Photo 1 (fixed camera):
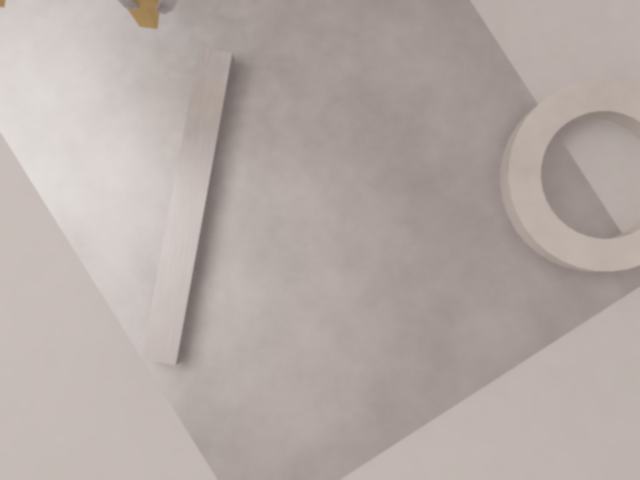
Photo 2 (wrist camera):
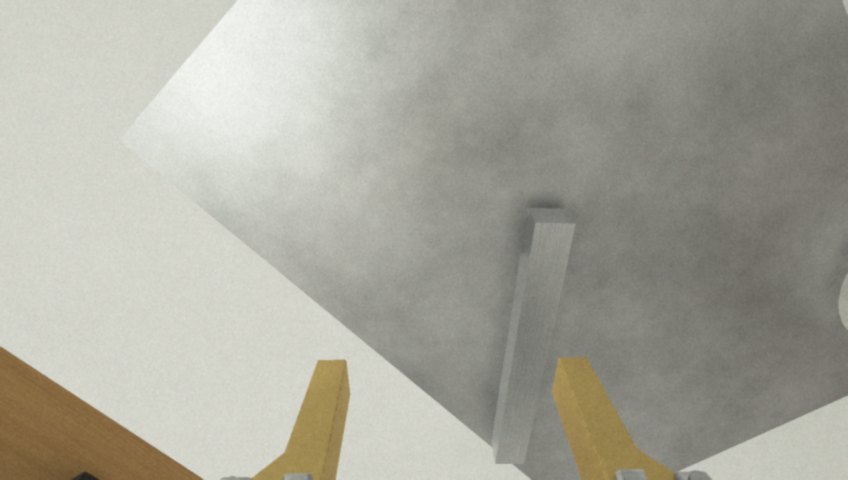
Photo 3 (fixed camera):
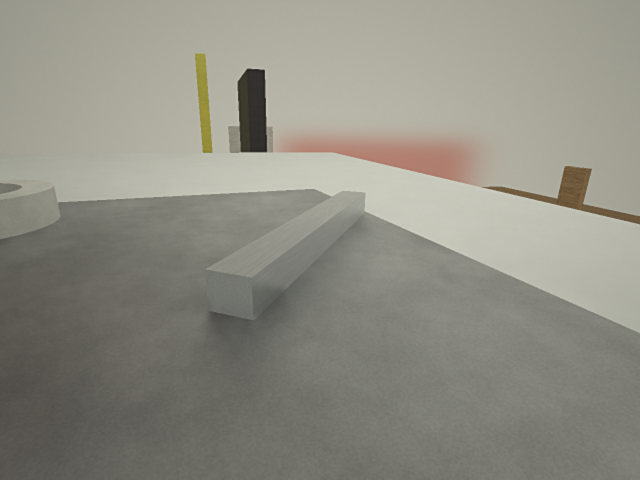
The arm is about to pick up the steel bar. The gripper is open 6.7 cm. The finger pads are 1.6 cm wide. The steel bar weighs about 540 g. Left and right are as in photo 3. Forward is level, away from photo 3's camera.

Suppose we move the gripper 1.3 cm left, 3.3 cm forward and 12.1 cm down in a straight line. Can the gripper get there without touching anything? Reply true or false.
false
